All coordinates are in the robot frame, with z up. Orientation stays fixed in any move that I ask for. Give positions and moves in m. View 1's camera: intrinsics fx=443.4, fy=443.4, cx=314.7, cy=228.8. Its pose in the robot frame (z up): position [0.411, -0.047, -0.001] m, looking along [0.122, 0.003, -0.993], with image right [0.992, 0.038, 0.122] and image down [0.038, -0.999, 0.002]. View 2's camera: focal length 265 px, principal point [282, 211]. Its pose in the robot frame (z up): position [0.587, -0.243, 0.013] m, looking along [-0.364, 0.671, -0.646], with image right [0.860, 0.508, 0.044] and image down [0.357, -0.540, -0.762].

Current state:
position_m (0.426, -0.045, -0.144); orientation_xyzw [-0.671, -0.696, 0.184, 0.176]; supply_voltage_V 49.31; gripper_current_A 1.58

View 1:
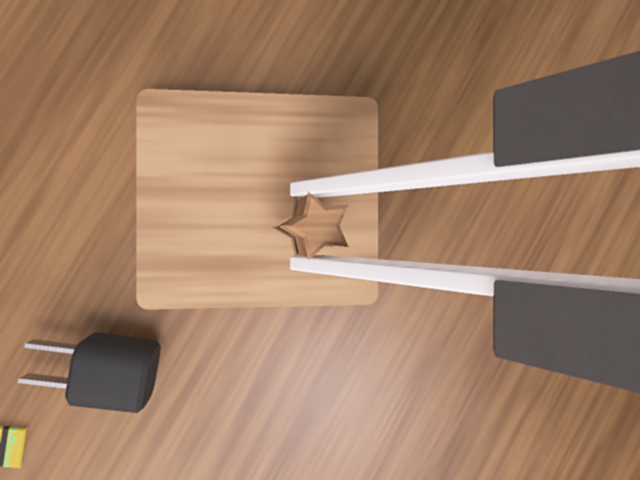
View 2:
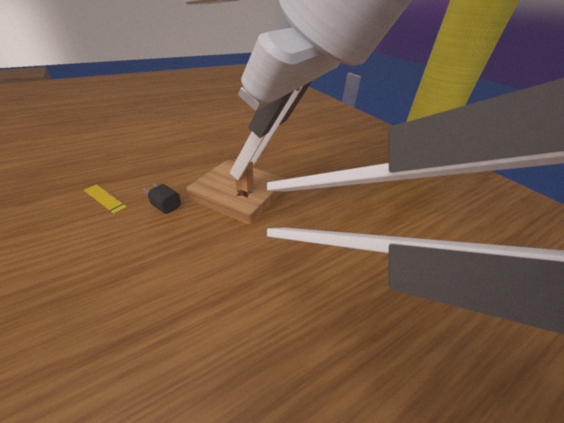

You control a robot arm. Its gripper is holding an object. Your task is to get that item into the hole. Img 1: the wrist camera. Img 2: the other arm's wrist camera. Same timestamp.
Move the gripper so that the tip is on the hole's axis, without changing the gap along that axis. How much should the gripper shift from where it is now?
(0.000, 0.000, 0.000)
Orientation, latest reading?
[-0.671, -0.696, 0.184, 0.176]
